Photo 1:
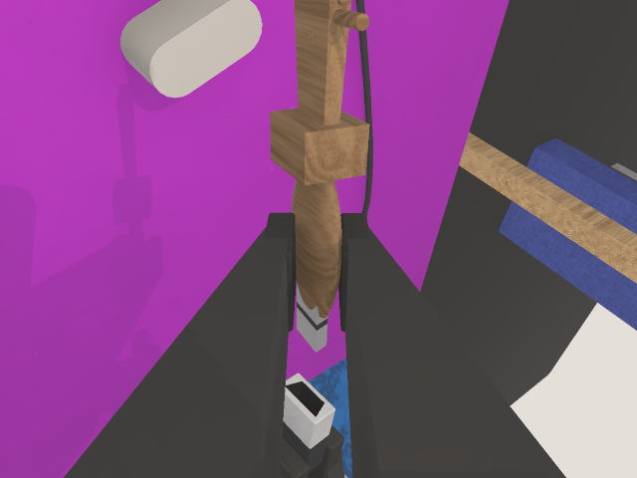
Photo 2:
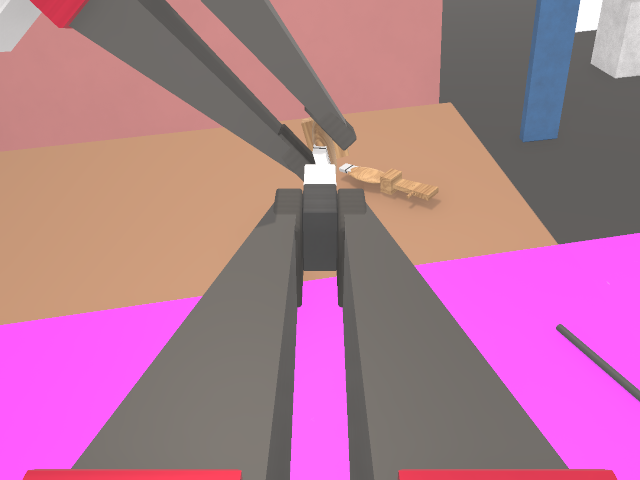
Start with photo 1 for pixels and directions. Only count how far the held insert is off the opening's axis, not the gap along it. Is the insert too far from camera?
Yes
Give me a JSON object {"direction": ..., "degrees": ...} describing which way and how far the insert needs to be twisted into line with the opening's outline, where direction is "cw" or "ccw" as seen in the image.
{"direction": "ccw", "degrees": 16}
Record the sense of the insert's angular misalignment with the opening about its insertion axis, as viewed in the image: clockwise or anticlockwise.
clockwise
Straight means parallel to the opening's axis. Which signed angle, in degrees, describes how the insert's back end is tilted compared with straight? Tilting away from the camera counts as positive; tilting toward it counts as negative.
+8°
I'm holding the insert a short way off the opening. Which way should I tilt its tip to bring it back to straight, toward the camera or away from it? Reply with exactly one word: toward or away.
away
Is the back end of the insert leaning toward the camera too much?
No
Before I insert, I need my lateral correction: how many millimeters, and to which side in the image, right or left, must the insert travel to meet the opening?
1.3 mm, right
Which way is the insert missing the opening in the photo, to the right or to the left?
It's missing it to the left.
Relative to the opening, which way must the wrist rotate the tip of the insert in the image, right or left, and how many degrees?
Left, 7 degrees
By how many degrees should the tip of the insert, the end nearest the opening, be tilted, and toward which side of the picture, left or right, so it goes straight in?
7° to the left
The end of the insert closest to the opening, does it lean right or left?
It leans right.
